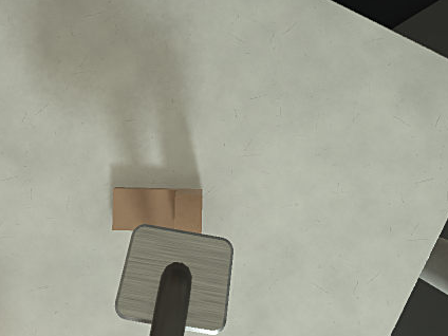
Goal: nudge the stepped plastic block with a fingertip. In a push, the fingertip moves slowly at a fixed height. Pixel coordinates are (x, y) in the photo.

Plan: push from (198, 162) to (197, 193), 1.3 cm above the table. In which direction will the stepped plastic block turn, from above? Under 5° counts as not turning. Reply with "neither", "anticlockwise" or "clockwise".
clockwise
